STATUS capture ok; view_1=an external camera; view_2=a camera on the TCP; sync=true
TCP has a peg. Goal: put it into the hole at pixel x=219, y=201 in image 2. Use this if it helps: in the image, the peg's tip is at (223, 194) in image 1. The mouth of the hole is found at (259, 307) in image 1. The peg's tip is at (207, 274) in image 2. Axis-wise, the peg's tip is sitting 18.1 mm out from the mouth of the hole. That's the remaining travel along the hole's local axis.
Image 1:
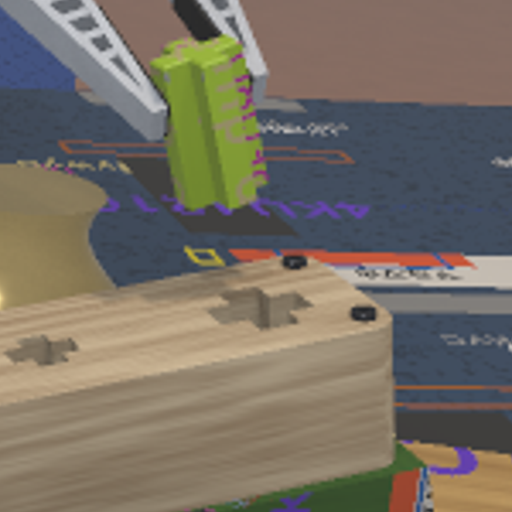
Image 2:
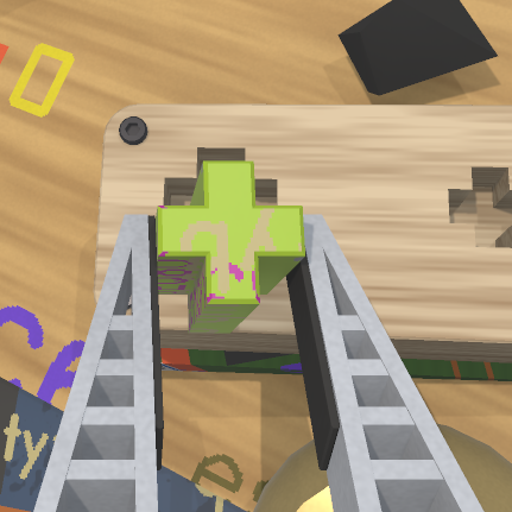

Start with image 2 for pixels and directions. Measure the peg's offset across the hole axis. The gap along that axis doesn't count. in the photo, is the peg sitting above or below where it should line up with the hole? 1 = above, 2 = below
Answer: 2

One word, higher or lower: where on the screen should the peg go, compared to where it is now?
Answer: higher

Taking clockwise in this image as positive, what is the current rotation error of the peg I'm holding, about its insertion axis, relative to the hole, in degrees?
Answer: -3.3°

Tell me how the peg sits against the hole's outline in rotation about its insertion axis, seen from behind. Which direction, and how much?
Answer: Counterclockwise, 3.3 degrees

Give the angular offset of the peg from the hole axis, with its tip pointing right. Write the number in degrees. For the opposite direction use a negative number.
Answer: -8.4

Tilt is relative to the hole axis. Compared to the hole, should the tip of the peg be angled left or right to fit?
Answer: Right.

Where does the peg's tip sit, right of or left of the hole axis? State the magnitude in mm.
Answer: 1.6 mm left

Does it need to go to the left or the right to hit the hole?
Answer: right

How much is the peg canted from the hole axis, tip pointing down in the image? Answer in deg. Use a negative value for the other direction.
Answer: -0.8

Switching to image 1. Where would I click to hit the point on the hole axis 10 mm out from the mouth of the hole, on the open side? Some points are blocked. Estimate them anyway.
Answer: (257, 260)

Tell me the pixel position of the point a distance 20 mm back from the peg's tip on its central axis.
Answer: (205, 102)

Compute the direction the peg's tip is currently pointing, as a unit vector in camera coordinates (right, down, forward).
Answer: [0.24, 0.92, 0.31]

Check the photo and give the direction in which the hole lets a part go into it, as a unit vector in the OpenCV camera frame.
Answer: [0.10, 0.95, 0.29]

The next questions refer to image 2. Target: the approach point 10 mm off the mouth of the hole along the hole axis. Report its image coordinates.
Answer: (217, 185)

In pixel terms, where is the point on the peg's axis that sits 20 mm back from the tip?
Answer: (221, 248)

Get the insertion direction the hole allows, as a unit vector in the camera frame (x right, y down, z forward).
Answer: [0.15, 0.30, 0.94]

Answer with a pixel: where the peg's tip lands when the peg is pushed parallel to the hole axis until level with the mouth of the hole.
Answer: (213, 294)

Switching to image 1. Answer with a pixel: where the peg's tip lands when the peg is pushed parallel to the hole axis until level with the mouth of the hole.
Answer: (226, 278)

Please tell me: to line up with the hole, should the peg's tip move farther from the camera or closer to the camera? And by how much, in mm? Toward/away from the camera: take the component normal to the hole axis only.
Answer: 14.9 mm closer

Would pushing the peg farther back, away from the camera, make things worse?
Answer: Yes

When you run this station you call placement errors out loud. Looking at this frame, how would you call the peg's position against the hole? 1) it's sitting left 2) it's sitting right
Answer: 1
